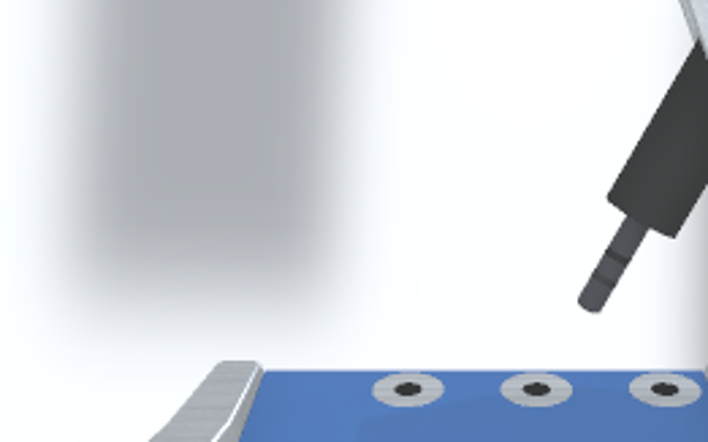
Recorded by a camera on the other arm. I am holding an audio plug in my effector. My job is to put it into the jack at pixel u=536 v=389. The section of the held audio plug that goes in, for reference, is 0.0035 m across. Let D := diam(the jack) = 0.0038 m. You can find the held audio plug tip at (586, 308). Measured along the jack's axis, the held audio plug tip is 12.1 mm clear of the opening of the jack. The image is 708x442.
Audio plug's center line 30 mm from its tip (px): (704, 109)
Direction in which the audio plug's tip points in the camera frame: [-0.48, 0.86, 0.17]
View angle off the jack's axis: 62°
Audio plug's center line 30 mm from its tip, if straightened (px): (592, 85)
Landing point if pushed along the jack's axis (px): (584, 391)

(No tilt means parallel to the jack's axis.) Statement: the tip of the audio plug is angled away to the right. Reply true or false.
false

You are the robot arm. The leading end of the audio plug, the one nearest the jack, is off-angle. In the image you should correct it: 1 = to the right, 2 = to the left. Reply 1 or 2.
1

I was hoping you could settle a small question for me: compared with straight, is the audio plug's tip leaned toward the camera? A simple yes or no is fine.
Yes

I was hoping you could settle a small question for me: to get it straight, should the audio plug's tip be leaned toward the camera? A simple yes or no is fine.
No
